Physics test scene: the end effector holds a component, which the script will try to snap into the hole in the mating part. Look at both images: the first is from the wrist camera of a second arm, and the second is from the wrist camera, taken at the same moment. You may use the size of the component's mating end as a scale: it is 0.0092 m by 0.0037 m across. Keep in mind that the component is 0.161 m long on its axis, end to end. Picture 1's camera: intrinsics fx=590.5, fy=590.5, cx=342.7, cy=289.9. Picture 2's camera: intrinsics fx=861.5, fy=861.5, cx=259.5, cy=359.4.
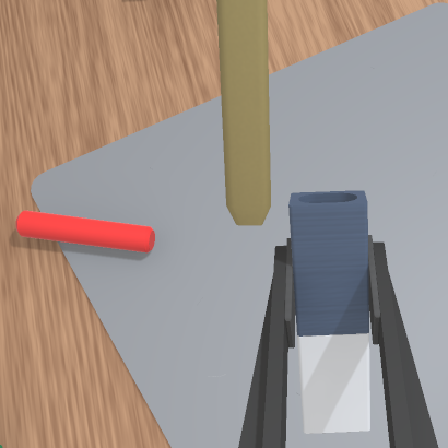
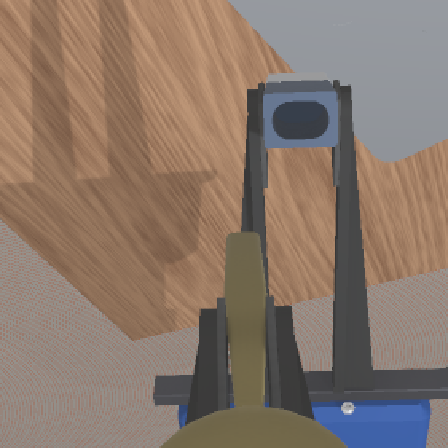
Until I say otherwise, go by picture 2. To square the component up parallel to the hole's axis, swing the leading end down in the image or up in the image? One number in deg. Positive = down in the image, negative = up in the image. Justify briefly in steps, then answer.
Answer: Leading end at (243, 235)
50 mm back along its center line: (244, 284)
If it were straight, that would be at (233, 291)
The difference has a component of 7.1 px up in the image
At about 4.27 px/mm, that's 7.1 / 4.27 = 1.7 mm
Its back end leans asin(1.7 / 50) = 2° that way, so its leading end points down in the image
Final answer: -2
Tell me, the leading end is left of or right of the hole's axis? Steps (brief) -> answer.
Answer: Leading end at (243, 235), hole at (300, 120)
Gap along the axis ≈ 2.5 mm
Pushed straight in, it lands at (243, 233)
Its miss has a component of 56.5 px left
Scale that way ≈ 3.66 px/mm
Offset = 56.5 / 3.66 = 15.4 mm
Final answer: Left
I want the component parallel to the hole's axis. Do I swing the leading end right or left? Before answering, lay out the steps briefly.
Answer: Leading end at (243, 235)
50 mm back along its center line: (244, 284)
If it were straight, that would be at (233, 291)
The difference has a component of 11.8 px right
At about 4.47 px/mm, that's 11.8 / 4.47 = 2.6 mm
Its back end leans asin(2.6 / 50) = 3° that way, so its leading end points left
Final answer: Right
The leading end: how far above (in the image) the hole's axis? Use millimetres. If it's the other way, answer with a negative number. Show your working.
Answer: Leading end at (243, 235), hole at (300, 120)
Gap along the axis ≈ 2.5 mm
Pushed straight in, it lands at (243, 233)
Its miss has a component of 113.5 px down in the image
Scale that way ≈ 3.68 px/mm
Offset = 113.5 / 3.68 = 30.8 mm
Final answer: -30.8
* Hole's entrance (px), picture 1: (327, 197)
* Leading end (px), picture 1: (249, 224)
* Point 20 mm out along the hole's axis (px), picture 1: (324, 117)
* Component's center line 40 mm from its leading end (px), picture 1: (242, 13)
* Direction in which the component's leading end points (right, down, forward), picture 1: [-0.02, 0.93, 0.36]
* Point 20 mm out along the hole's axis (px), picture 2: (301, 130)
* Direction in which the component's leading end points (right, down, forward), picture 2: [-0.03, -0.35, 0.94]
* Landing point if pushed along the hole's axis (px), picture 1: (250, 235)
